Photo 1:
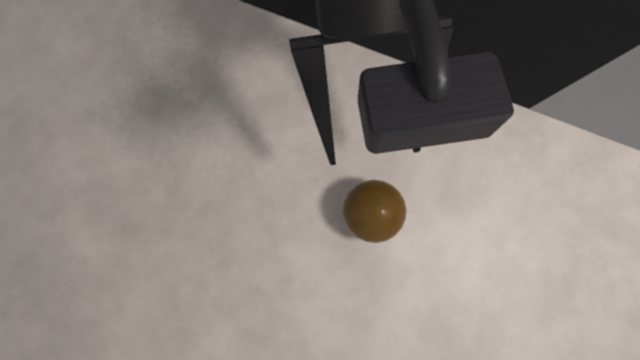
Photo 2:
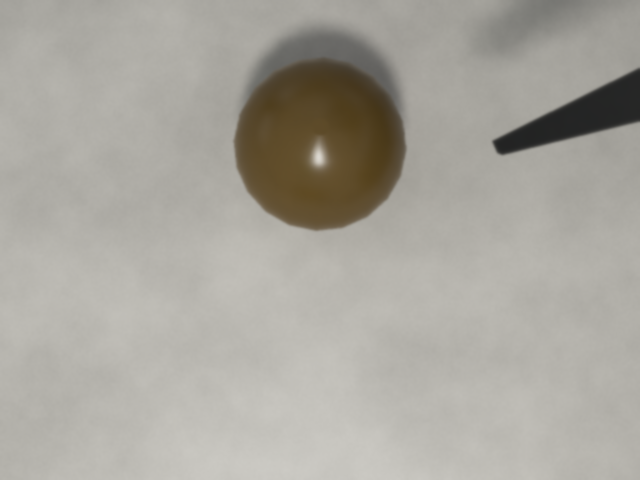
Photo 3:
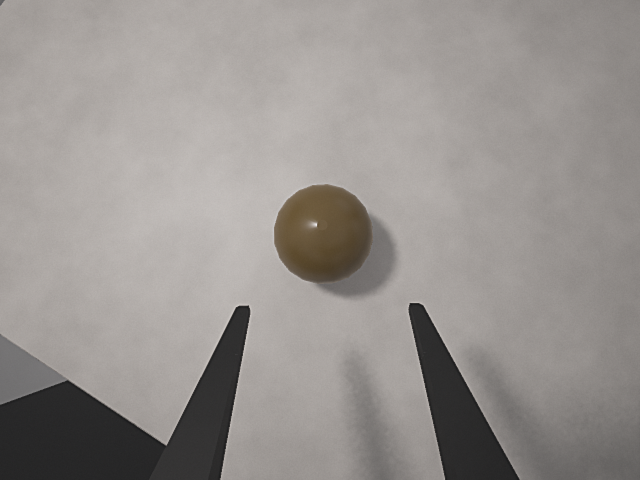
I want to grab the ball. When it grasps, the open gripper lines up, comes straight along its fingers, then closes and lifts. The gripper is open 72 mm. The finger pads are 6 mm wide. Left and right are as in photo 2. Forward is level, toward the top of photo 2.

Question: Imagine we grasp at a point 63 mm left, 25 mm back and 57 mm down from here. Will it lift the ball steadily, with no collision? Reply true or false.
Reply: false
